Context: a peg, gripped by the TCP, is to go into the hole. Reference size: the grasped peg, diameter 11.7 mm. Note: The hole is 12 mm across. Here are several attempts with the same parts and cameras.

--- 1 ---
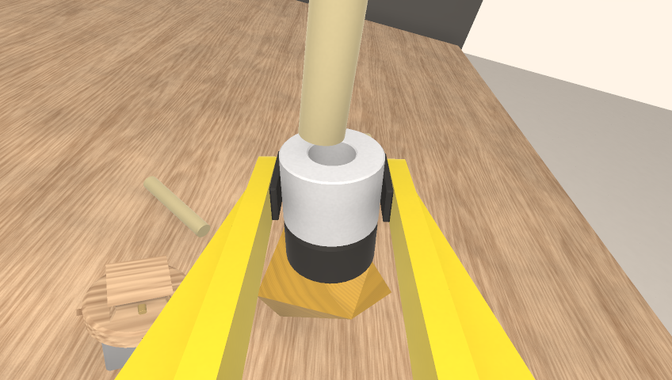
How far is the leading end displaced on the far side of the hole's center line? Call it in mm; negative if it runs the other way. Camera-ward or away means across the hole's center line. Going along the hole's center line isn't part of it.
+3.0
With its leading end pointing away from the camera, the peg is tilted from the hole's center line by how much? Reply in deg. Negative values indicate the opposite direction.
+1
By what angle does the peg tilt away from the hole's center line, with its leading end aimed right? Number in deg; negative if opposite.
-6
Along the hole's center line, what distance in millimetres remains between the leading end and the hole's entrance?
3.5 mm

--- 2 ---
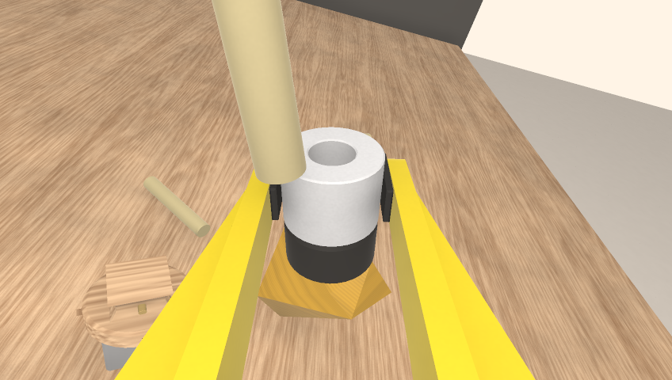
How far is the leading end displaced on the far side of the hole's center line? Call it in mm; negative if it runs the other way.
-8.5
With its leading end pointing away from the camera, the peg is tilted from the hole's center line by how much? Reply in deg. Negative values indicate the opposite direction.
-1
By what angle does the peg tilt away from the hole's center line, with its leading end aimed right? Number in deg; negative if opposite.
+6
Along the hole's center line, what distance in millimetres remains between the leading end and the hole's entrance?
0.8 mm

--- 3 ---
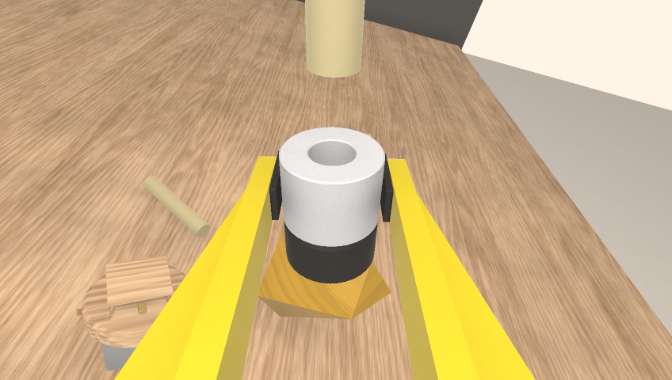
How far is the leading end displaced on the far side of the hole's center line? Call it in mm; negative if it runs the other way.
0.0
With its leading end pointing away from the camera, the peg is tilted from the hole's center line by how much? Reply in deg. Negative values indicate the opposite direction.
0
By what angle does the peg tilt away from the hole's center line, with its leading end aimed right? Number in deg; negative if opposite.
0
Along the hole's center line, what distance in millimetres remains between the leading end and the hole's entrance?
21.5 mm

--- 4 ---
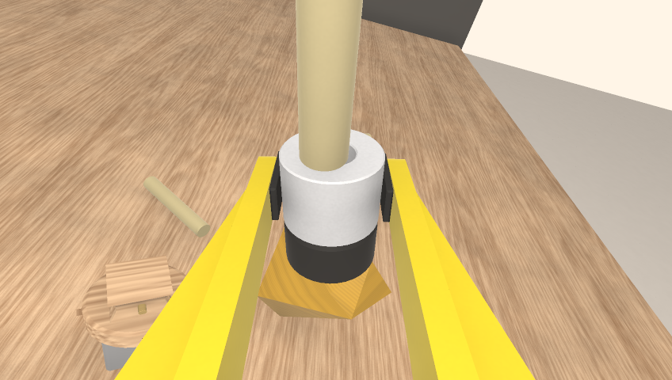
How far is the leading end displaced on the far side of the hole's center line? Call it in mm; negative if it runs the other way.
-4.2
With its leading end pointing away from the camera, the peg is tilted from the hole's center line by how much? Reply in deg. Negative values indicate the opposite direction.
+9
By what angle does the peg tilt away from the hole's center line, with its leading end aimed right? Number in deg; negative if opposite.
-2
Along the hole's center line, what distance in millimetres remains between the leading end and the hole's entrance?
1.8 mm

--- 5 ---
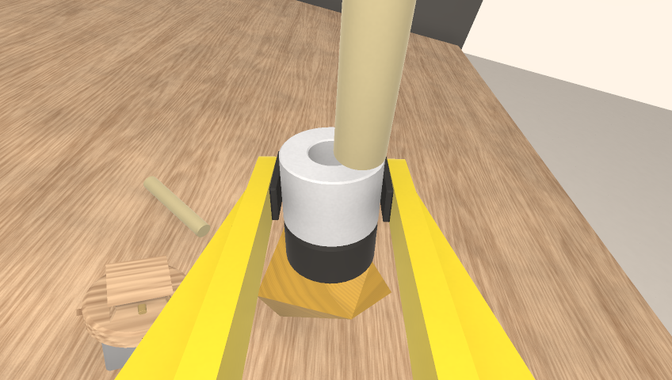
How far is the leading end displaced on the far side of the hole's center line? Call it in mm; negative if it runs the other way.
-9.4
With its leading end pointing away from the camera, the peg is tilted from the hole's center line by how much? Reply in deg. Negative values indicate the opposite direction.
+10
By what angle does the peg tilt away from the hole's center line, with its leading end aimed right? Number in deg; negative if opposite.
-2
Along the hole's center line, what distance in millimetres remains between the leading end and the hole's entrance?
6.2 mm

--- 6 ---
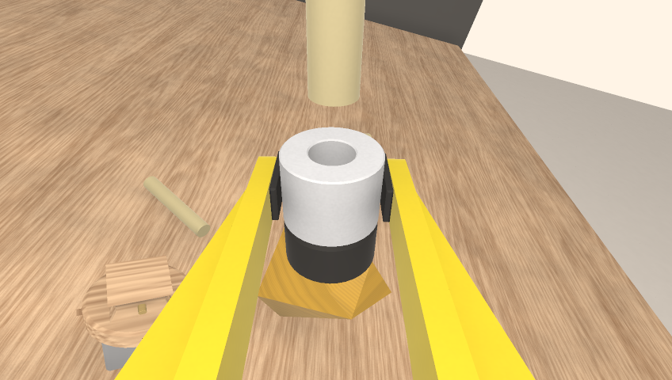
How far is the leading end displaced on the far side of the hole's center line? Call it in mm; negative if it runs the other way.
0.0
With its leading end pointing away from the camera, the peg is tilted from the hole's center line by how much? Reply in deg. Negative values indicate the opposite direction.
0
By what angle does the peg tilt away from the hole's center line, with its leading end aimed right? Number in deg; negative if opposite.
0
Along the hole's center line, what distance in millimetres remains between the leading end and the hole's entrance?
15.0 mm

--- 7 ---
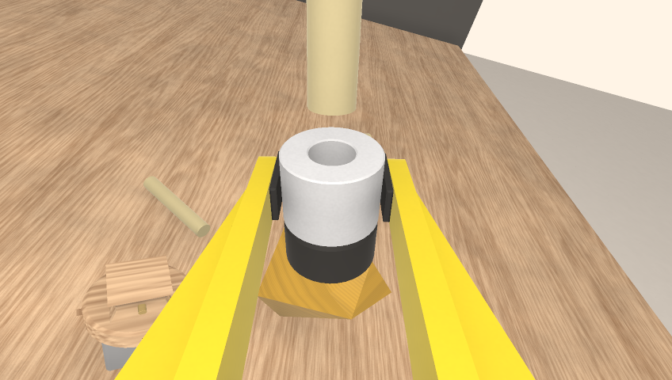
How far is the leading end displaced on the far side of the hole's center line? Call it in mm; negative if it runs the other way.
+3.3
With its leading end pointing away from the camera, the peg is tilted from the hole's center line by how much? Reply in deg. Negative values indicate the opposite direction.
-6
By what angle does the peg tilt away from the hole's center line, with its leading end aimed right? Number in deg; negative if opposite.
0
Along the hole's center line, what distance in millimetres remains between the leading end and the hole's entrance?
10.5 mm
